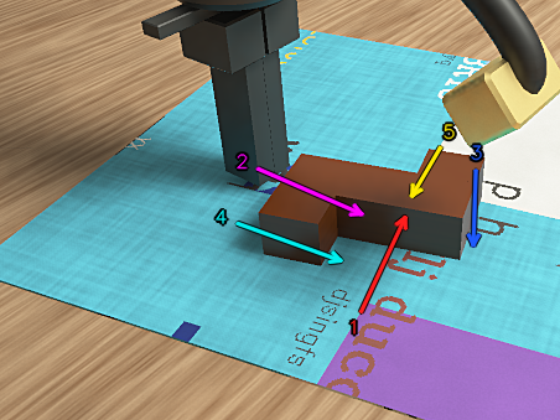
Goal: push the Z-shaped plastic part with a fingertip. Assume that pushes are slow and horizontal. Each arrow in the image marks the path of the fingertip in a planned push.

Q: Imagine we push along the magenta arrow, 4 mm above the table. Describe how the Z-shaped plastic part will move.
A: It slides along with almost no turn.

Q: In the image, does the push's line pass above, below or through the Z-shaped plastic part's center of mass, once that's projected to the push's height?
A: Through it

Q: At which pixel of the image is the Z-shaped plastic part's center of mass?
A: (377, 204)

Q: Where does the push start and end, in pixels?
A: From (258, 168) to (361, 213)
